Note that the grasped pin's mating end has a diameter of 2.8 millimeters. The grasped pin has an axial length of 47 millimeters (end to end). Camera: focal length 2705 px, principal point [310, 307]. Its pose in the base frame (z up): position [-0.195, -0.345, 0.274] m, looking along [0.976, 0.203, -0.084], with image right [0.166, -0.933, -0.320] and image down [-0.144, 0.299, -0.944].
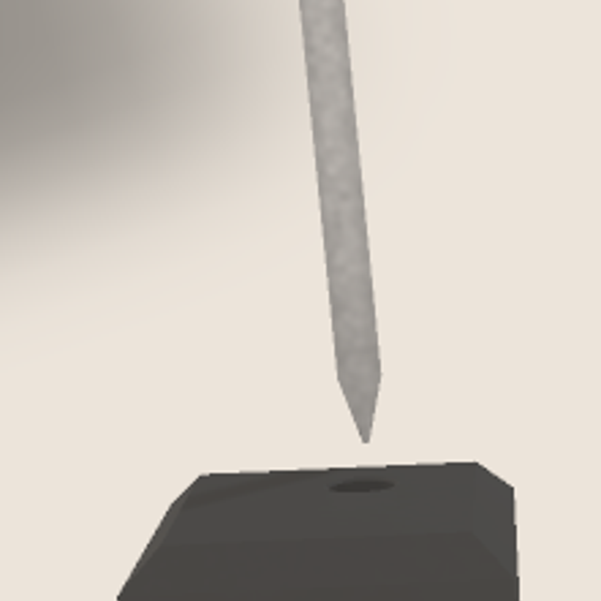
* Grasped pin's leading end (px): [366, 442]
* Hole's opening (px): [361, 484]
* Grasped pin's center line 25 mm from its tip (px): [325, 41]
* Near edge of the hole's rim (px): [362, 491]
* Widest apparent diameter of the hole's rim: 67 px
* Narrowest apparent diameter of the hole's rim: 13 px
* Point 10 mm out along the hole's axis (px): [351, 317]
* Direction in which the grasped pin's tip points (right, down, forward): [0.10, 0.99, 0.13]
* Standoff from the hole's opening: 0.0010 m
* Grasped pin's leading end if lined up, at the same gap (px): [360, 468]
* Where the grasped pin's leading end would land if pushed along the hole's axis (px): [367, 458]
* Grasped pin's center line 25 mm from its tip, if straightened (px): [342, 39]

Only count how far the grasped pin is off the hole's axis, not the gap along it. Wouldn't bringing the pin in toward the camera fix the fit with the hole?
Yes

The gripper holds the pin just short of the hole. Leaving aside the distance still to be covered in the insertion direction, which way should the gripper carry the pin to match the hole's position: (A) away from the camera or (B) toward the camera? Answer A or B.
B

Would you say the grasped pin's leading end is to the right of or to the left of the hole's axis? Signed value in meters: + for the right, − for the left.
0.0004

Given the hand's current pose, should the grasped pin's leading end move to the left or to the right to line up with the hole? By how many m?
Left, 0.0004 m

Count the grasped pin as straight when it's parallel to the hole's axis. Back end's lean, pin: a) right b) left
b

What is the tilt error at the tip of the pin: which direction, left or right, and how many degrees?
Right, 2°

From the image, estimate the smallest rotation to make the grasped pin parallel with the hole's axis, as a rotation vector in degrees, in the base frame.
[2, 0, 0]

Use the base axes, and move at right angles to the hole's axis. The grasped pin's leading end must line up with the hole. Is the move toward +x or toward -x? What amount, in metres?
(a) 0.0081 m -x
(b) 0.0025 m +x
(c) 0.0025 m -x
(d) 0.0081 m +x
a

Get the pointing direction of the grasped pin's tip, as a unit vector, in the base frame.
[0.00, 0.23, -0.97]
